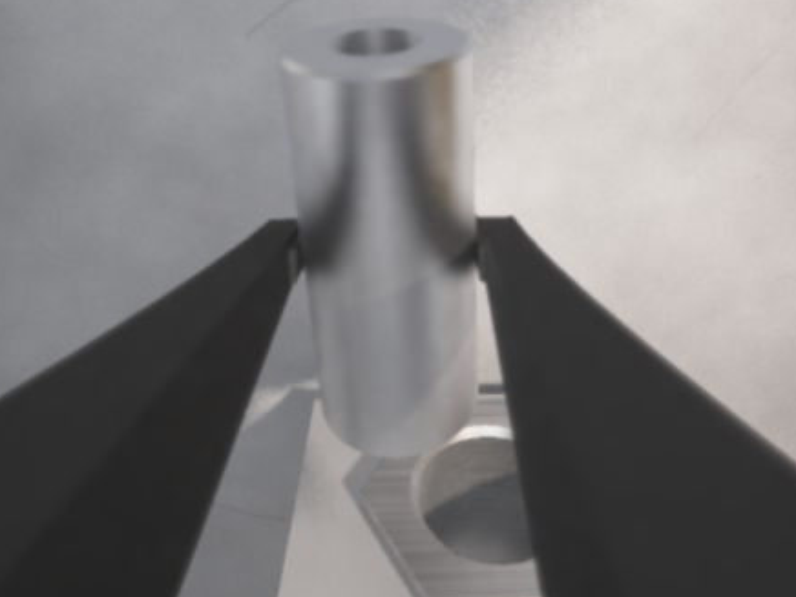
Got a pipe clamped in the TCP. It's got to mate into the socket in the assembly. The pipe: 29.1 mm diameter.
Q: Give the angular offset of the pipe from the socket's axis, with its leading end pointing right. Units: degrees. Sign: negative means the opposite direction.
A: 2
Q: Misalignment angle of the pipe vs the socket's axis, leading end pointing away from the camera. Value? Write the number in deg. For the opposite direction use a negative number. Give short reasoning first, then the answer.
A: If it were straight, the pipe would be seen about 52° from end-on
It's seen about 45° from end-on
Its tail end leans 52 - 45 = 7° towards the camera, so its leading end points away from the camera
So: 7
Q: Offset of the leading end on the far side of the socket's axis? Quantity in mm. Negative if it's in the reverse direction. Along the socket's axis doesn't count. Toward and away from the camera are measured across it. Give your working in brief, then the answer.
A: Leading end at (399, 389), socket at (493, 486)
Gap along the axis ≈ 22.2 mm
Pushed straight in, it lands at (401, 487)
Its miss has a component of 3.1 px towards the camera
Scale that way ≈ 4.21 px/mm
Offset = 3.1 / 4.21 = 0.7 mm
So: -0.7
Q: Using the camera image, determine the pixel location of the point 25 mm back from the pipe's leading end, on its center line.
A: (391, 278)
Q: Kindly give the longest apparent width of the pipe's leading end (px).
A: 157
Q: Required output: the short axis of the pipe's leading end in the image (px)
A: 121
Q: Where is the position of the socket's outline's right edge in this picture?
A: (569, 488)
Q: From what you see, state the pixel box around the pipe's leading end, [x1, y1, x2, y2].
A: [321, 335, 477, 457]
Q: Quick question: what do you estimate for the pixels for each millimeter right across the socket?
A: 5.2
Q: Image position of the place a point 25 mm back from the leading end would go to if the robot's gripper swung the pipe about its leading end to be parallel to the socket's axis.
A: (397, 268)
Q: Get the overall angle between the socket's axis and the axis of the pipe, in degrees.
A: 7
